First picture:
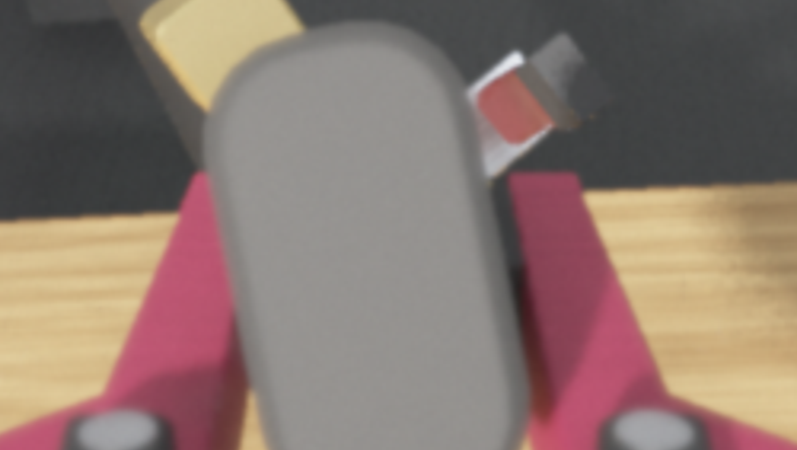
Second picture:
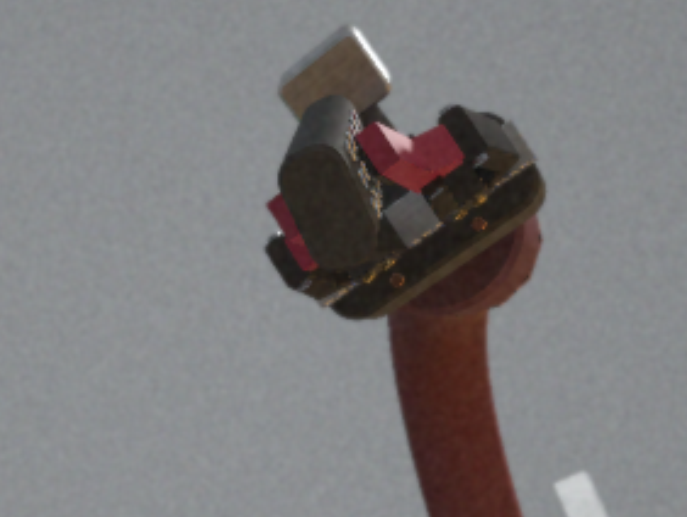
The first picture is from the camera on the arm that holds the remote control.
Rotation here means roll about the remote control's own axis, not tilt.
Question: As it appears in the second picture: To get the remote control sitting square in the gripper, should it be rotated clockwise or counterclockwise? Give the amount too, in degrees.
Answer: counterclockwise, 11.5°
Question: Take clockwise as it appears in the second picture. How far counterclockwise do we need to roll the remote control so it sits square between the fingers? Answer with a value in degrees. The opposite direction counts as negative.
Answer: 11.5
